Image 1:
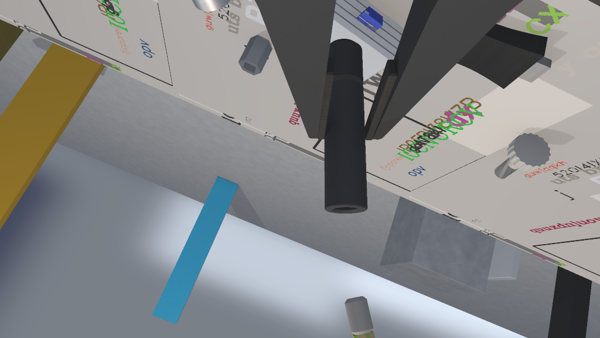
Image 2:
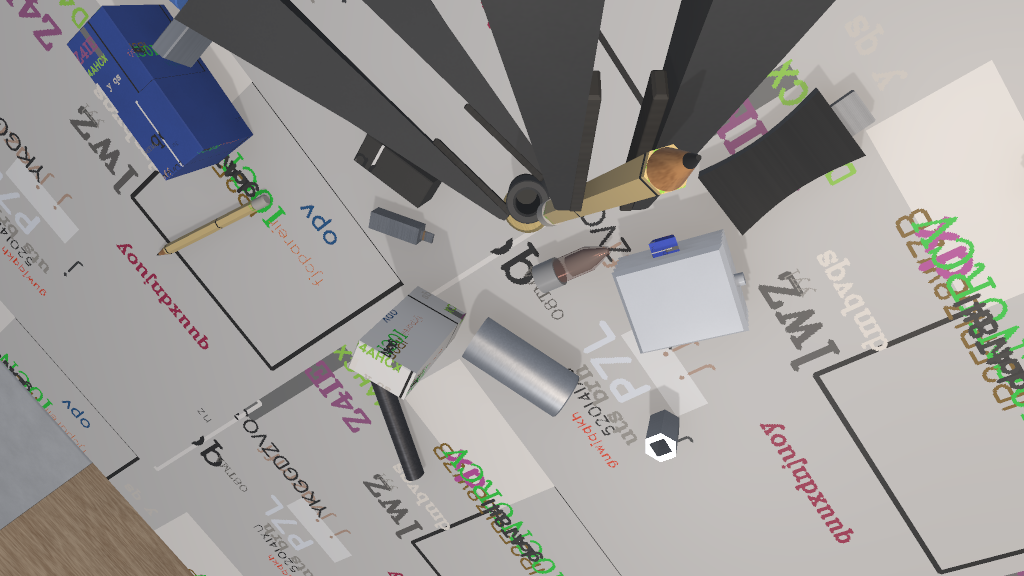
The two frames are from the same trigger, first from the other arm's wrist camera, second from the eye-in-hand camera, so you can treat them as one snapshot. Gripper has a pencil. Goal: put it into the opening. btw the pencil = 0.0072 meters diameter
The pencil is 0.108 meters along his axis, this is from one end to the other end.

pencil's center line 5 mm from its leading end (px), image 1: (358, 314)
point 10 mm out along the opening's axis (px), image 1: (346, 240)
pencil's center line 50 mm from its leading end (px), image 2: (590, 198)
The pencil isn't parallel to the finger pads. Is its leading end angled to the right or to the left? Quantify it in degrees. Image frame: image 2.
left, 8°
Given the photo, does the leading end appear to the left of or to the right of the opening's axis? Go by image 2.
right
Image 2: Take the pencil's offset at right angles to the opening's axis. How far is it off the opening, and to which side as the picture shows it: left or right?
5.6 mm to the right
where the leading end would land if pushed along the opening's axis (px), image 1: (352, 212)
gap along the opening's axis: 27.4 mm
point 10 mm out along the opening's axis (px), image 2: (528, 204)
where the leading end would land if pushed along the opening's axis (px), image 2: (545, 206)
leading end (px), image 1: (354, 297)
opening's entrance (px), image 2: (527, 202)
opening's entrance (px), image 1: (346, 210)
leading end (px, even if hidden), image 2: (548, 213)
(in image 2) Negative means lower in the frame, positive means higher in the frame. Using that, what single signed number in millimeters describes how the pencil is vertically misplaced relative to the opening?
-1.3 mm
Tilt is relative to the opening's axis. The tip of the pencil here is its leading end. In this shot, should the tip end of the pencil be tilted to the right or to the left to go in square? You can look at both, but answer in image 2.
It should be tilted to the right.
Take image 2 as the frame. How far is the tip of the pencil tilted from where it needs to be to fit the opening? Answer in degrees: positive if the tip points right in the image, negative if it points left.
-8°
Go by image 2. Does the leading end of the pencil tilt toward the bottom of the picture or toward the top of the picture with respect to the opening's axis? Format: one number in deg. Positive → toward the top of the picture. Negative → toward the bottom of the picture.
-9
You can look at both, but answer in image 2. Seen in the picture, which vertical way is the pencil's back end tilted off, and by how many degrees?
Up, 9°
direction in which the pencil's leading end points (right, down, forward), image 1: [-0.19, -0.94, 0.28]
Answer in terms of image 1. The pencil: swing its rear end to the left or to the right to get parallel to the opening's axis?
left
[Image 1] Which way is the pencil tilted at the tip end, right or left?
Left
